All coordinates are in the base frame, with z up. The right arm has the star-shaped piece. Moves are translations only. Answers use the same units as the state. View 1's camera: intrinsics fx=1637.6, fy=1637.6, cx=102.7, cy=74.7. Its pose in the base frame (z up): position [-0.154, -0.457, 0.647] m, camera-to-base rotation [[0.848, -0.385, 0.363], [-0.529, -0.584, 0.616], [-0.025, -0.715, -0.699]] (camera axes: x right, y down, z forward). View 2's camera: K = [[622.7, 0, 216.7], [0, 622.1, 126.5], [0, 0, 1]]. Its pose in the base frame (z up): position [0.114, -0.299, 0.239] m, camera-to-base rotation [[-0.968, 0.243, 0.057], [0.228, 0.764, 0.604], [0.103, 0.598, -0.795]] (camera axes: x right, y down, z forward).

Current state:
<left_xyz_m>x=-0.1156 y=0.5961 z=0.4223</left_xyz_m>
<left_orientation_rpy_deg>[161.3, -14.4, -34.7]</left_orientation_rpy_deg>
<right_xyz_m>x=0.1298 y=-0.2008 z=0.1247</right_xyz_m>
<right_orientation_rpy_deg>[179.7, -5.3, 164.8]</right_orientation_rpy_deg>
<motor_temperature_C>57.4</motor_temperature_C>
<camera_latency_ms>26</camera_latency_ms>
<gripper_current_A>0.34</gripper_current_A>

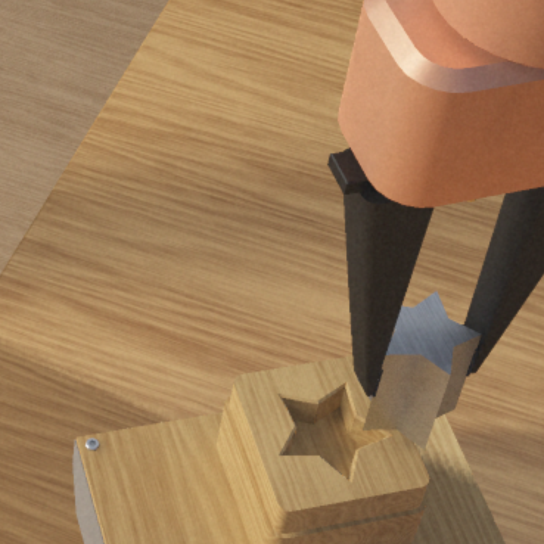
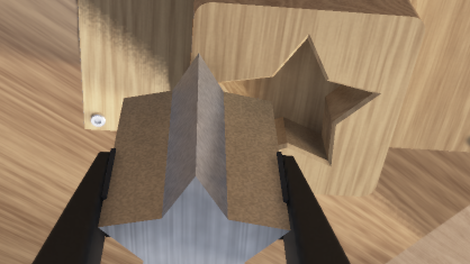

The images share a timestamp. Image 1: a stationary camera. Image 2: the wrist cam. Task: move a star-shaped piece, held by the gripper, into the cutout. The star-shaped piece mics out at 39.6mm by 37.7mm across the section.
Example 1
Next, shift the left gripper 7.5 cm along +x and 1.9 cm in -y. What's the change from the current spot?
x=0.0750 y=-0.0190 z=0.0000
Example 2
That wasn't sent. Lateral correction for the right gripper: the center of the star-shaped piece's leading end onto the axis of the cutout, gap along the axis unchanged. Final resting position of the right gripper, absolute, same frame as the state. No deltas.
x=0.1038 y=-0.1905 z=0.1273
